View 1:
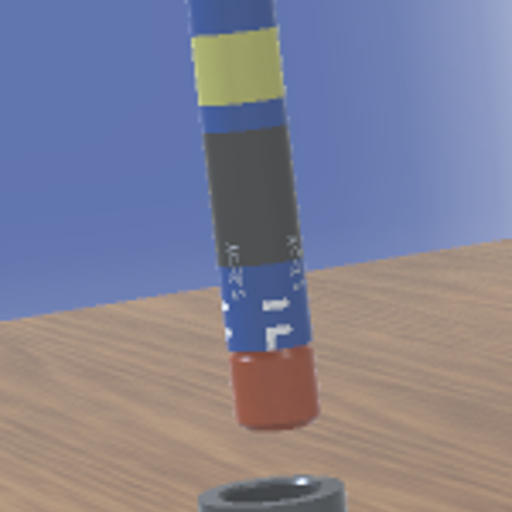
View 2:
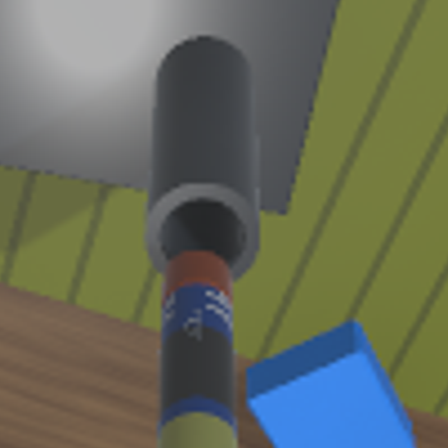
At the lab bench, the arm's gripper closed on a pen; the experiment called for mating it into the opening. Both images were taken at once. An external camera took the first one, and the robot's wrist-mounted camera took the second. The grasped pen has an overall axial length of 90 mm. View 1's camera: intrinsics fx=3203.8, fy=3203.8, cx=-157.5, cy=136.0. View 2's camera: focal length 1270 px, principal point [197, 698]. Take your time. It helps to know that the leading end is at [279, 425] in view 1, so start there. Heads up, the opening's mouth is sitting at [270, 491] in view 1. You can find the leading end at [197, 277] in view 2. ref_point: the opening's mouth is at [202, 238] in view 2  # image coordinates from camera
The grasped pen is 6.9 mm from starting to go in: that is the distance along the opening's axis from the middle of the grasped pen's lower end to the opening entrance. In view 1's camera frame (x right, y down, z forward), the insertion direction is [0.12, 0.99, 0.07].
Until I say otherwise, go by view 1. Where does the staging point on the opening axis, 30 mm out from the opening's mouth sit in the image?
[239, 219]
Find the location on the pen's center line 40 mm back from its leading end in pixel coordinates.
[237, 62]
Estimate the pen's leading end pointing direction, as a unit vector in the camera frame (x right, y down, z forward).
[0.12, 0.99, 0.06]
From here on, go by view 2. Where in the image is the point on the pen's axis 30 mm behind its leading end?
[197, 414]
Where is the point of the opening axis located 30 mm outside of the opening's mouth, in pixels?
[200, 365]
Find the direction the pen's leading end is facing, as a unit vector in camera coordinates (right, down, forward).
[0.00, -0.76, 0.65]
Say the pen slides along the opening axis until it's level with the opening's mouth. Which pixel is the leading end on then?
[197, 250]
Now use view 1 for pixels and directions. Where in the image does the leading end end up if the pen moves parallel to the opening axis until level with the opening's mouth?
[286, 487]
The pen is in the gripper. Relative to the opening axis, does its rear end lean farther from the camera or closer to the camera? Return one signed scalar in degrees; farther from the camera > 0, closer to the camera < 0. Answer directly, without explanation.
+1
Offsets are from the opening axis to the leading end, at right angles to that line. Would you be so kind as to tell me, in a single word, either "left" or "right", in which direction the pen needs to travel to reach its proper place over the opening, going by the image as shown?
left
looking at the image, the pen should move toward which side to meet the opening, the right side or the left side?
the left side
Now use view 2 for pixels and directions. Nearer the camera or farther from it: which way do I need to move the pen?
Nearer the camera.
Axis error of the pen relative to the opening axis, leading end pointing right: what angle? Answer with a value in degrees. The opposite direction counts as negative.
-1
